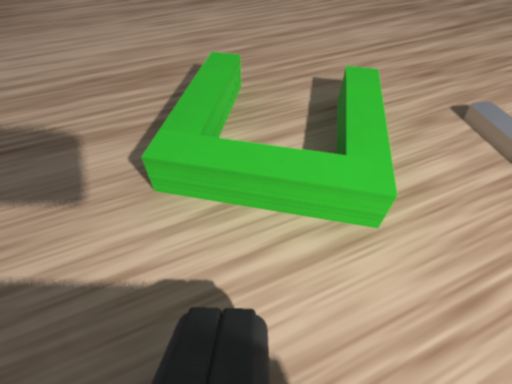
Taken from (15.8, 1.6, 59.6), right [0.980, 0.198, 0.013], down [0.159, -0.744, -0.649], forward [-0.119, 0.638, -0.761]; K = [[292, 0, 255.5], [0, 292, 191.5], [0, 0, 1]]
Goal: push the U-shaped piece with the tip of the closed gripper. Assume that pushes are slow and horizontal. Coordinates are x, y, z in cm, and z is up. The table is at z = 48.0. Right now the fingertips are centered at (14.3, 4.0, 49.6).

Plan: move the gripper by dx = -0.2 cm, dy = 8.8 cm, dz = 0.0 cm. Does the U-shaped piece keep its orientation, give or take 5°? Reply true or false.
true
